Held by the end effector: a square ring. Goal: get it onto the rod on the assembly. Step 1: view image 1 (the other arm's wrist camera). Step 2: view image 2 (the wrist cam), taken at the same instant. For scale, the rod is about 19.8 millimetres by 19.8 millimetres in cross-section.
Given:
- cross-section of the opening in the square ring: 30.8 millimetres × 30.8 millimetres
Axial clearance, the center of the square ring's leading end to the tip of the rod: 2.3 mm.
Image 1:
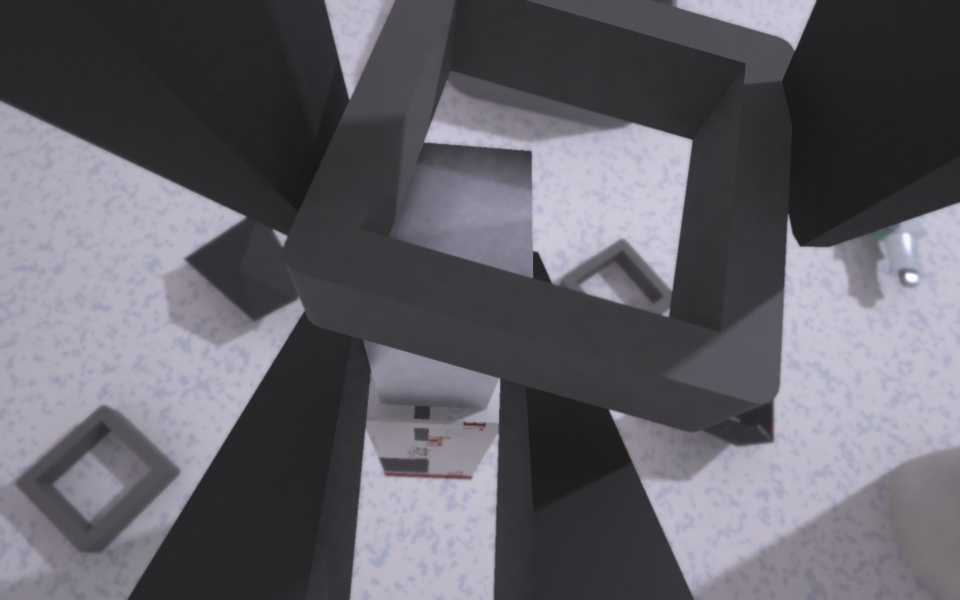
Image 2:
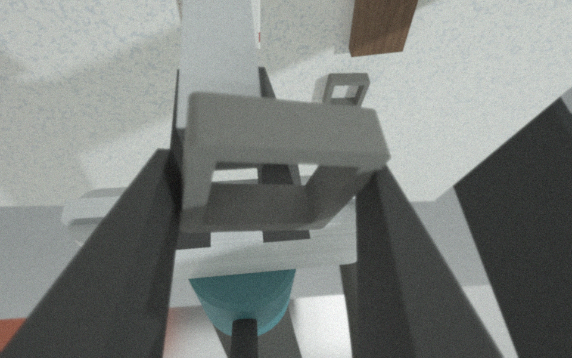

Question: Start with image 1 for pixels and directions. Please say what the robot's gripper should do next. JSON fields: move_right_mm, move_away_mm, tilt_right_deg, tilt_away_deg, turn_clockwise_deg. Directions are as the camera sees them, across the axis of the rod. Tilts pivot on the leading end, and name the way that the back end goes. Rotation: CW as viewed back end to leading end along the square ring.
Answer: {"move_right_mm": -10.8, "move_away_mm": -2.1, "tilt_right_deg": -2, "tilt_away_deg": 0, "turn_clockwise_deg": -13}
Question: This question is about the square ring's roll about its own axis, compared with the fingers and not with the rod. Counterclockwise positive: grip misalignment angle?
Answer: -13°
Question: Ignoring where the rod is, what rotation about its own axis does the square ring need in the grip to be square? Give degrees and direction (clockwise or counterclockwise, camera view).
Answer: 13° counterclockwise
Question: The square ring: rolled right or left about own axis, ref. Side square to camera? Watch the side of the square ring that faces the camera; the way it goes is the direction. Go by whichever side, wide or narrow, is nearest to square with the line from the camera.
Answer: right
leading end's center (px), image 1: (546, 208)
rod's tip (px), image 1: (446, 214)
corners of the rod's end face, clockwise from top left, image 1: (368, 137), (531, 150), (533, 299), (348, 287)
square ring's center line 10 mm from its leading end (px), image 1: (568, 153)
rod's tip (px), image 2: (224, 150)
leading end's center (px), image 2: (268, 154)
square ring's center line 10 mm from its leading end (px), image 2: (272, 189)
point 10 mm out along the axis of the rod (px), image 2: (225, 184)
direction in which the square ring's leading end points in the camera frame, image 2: [-0.14, -0.87, 0.48]
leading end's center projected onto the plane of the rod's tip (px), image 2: (267, 147)
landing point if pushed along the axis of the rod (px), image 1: (542, 219)
